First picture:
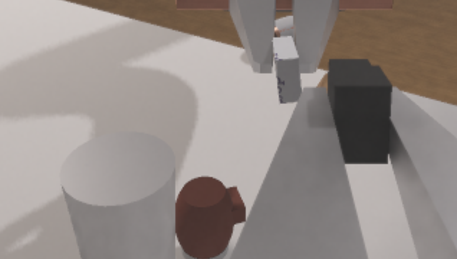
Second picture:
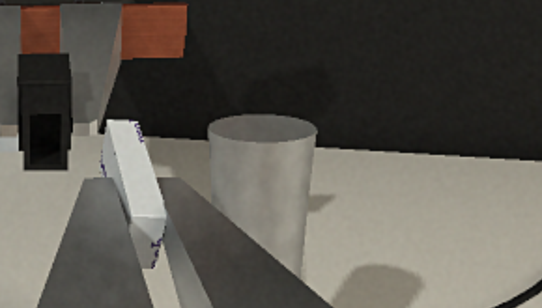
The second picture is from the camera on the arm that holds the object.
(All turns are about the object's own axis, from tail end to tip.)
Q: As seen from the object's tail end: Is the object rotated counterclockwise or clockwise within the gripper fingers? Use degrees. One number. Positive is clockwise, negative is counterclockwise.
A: 6
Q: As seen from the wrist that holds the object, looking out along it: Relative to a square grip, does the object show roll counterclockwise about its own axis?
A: No
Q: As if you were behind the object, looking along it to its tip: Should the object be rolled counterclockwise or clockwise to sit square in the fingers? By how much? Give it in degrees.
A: Counterclockwise, 6°
